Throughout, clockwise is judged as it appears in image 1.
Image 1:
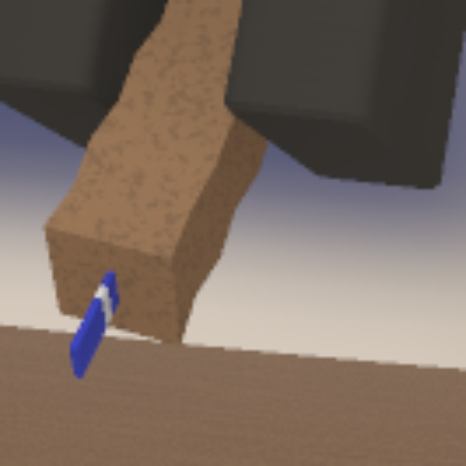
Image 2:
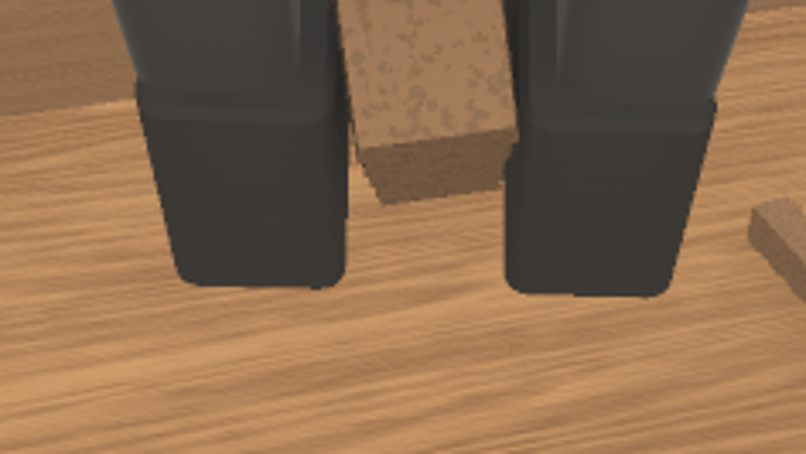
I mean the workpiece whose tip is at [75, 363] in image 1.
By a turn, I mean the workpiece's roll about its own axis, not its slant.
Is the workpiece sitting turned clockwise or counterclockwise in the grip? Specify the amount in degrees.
9° clockwise

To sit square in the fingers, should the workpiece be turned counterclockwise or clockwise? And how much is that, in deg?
9° counterclockwise
